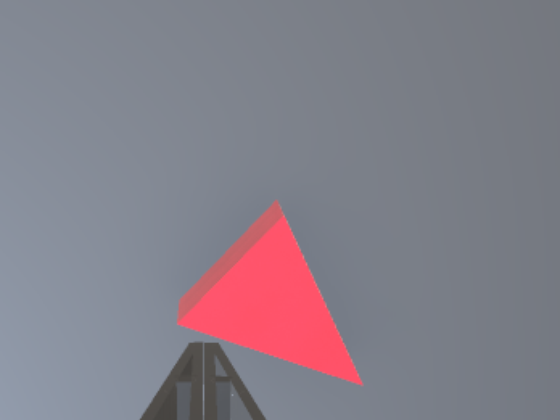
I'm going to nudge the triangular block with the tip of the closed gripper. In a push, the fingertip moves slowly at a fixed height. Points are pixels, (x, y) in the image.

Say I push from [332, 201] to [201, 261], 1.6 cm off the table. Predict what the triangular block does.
It slides, and turns counterclockwise by about 50° (seen from above).
